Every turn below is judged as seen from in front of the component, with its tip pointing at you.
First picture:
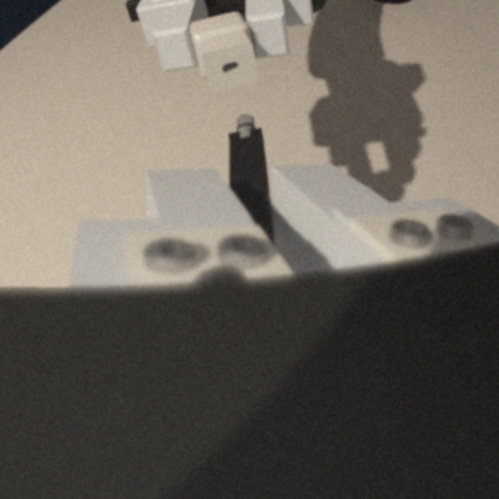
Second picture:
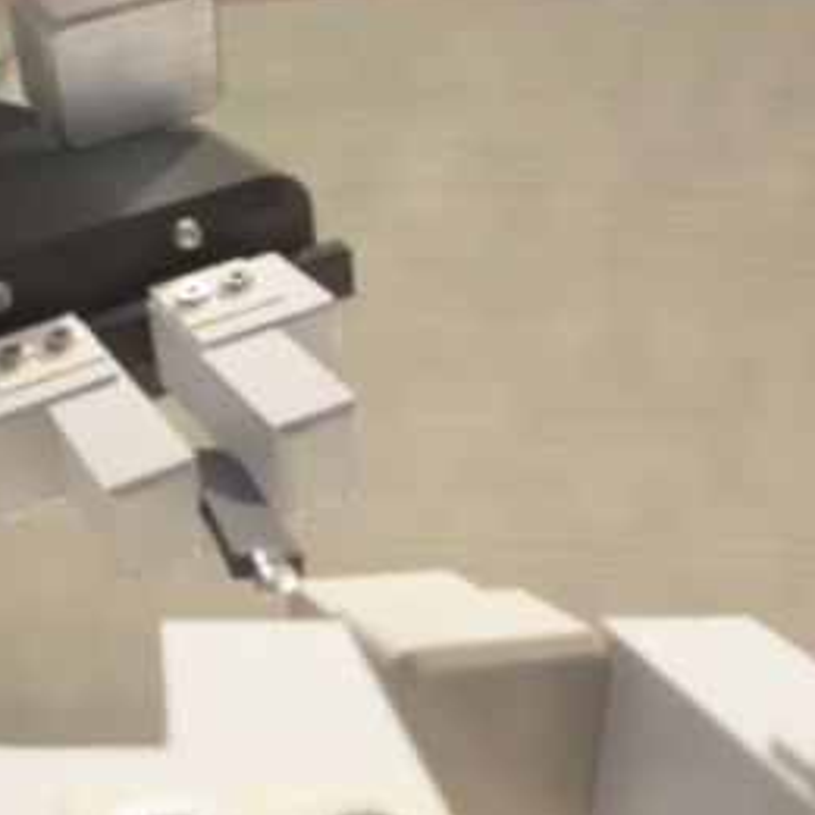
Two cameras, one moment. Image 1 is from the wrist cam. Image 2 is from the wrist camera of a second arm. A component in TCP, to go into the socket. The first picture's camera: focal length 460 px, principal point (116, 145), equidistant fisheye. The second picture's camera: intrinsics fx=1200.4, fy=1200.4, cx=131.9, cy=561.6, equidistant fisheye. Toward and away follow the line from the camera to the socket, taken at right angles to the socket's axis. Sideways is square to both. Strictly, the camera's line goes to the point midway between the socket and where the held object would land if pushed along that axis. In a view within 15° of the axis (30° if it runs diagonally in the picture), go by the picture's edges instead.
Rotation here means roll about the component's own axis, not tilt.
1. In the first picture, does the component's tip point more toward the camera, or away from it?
Away
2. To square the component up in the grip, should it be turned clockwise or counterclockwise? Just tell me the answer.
Counterclockwise
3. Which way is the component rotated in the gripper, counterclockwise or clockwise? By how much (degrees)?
18° clockwise
